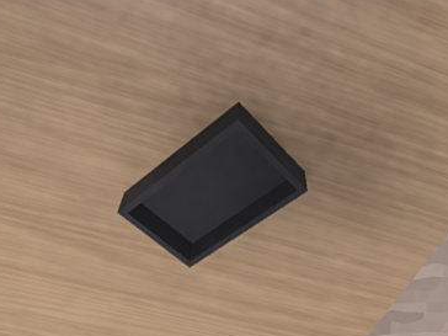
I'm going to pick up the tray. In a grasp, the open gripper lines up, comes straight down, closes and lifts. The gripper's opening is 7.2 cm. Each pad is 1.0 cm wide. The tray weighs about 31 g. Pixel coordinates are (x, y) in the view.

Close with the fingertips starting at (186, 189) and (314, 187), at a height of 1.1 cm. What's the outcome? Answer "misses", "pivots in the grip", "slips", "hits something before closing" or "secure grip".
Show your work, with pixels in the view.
Way in: clear.
The fingers overlap it by 0.8 cm from their tips.
Width at the pads: 1.7 cm
Once gripped, the pads press on it about 15° from head-on.
Weight: about 31 g
Center of mass: (212, 188), 4.6 cm horizontally from the middle of where it's gripped
The pads can hold that.
Answer: secure grip
